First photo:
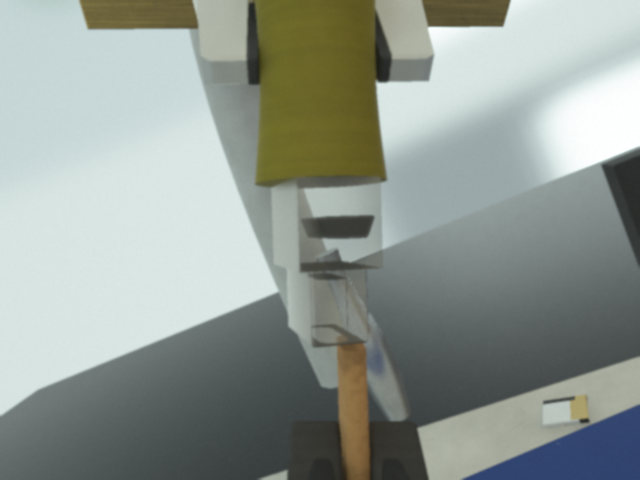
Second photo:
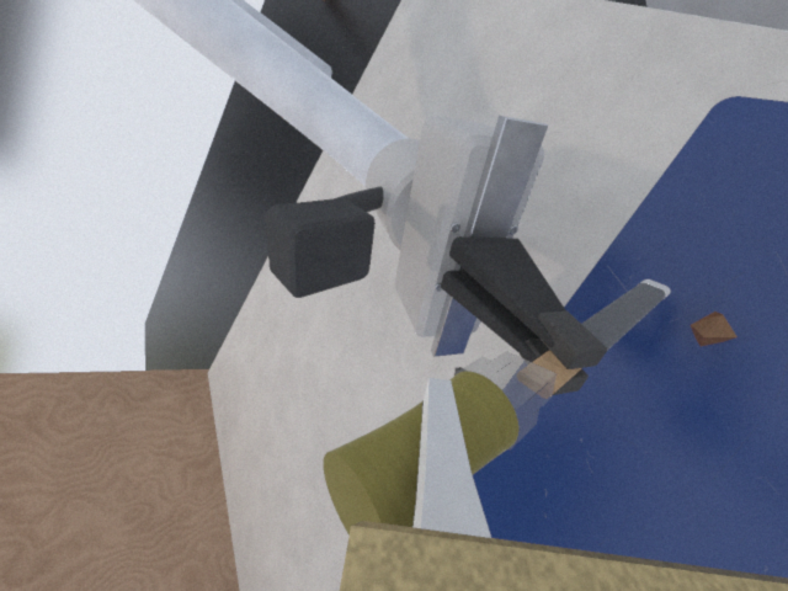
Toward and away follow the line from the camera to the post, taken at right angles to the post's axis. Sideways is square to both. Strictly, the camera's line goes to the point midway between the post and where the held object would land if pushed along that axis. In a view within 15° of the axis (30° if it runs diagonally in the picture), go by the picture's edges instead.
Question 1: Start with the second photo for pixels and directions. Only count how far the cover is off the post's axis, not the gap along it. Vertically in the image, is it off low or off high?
High
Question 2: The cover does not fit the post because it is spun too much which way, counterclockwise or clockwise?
counterclockwise
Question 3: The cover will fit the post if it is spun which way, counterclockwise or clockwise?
clockwise
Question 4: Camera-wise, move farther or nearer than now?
Farther
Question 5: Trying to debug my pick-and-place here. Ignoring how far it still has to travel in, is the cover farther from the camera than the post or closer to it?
Closer
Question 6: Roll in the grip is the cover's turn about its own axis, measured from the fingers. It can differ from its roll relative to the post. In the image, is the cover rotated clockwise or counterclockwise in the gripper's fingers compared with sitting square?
counterclockwise
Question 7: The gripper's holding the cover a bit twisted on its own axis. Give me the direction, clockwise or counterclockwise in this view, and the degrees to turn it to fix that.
Clockwise, 11.5°
